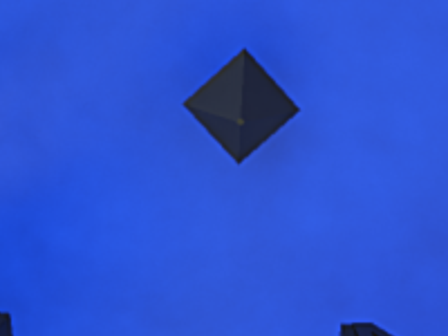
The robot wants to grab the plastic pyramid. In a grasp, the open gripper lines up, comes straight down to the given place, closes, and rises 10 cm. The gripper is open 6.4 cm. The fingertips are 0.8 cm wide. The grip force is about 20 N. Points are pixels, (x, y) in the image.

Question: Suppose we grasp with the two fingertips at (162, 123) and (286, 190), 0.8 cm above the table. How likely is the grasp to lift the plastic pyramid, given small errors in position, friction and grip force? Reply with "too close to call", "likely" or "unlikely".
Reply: unlikely
